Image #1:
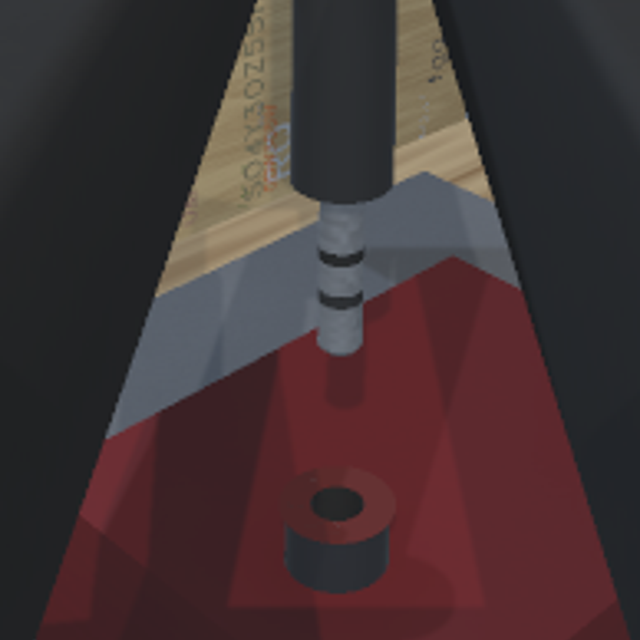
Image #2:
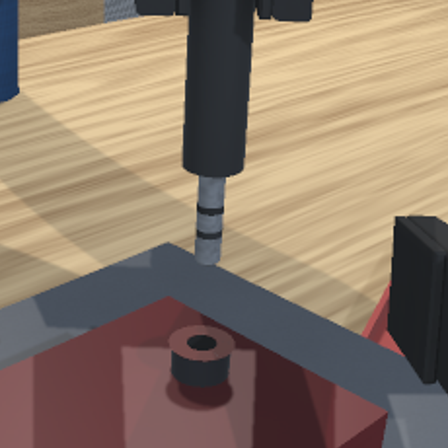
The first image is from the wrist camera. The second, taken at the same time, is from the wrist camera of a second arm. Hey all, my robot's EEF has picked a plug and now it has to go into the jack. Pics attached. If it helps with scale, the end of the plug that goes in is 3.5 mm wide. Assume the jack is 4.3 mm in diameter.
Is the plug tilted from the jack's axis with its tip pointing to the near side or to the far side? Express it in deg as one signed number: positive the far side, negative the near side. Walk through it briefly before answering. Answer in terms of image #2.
If it were straight, the plug would be seen about 62° from end-on
It's seen about 62° from end-on
Its back end leans 62 - 62 = 0°
Answer: 0
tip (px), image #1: (339, 347)
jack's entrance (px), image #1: (337, 504)
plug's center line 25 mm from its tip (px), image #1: (344, 43)
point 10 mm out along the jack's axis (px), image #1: (339, 389)
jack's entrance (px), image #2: (201, 343)
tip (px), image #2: (207, 262)
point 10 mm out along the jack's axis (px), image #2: (205, 280)
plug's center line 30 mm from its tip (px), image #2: (219, 44)
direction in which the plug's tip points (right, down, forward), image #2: [-0.03, 0.91, 0.41]
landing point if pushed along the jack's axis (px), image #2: (201, 345)
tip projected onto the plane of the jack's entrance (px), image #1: (337, 498)
